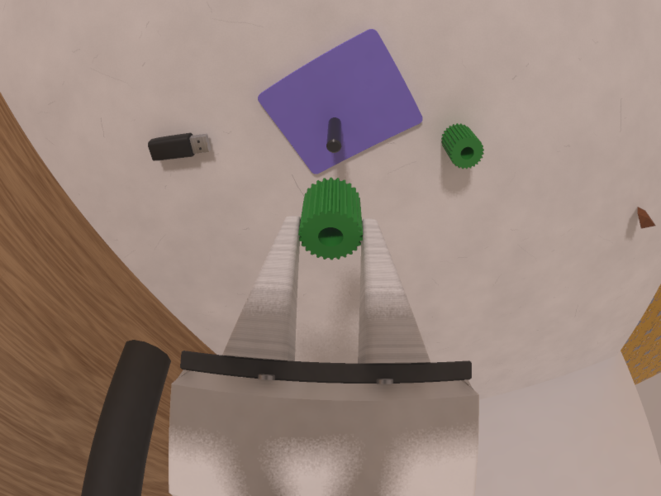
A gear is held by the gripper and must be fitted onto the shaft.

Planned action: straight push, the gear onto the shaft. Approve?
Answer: Yes. It's lined up and straight, so guide it straight on.
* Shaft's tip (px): (333, 146)
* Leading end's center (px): (331, 201)
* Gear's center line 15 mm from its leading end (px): (331, 224)
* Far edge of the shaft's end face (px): (333, 152)
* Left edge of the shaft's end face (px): (328, 146)
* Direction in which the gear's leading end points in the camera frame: [0.02, -0.68, 0.74]
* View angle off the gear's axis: 35°
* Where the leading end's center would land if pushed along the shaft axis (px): (333, 147)
